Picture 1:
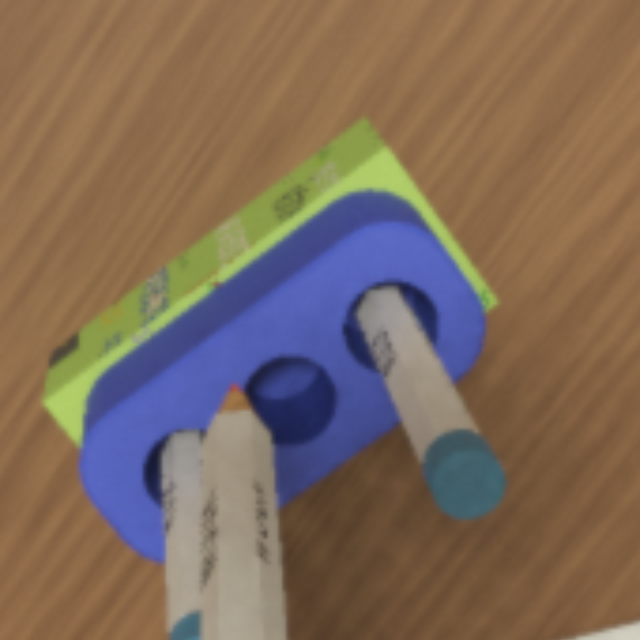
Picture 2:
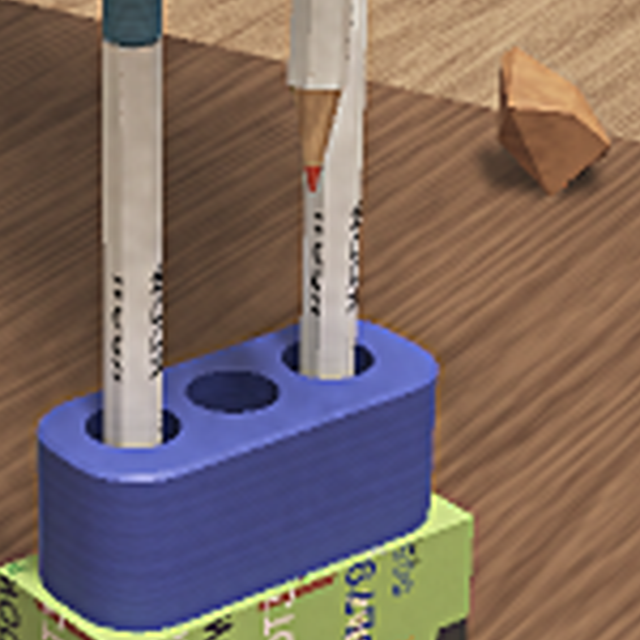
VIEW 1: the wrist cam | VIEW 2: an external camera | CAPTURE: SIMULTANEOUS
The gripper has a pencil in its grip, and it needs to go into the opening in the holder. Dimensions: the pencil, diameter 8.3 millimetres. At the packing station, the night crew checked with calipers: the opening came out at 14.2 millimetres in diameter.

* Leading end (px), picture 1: (234, 386)
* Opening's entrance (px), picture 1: (289, 401)
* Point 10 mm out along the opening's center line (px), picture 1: (294, 422)
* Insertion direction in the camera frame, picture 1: [-0.04, -0.34, 0.94]
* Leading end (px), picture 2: (312, 190)
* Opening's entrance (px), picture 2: (232, 391)
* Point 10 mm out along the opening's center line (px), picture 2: (233, 331)
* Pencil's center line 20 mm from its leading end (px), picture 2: (319, 49)
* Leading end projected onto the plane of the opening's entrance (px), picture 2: (305, 434)
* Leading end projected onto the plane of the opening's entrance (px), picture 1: (221, 310)

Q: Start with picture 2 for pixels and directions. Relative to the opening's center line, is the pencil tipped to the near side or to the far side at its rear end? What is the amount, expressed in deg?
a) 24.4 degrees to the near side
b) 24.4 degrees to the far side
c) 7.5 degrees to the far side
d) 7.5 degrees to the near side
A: c

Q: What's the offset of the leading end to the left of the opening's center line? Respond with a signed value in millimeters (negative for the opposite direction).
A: -10.8

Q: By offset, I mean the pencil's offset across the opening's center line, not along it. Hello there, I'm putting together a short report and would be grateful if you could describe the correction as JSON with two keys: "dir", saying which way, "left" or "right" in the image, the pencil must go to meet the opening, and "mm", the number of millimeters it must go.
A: {"dir": "left", "mm": 10.8}

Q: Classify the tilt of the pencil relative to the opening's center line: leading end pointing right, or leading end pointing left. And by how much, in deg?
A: Left, 1.5 degrees

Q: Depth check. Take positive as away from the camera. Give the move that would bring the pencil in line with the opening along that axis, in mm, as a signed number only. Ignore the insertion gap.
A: +13.4

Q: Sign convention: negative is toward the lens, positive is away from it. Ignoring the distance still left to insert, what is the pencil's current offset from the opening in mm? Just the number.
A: -13.4

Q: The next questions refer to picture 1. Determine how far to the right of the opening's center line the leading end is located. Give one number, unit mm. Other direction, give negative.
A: -6.9

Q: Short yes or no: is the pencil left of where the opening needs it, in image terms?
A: Yes
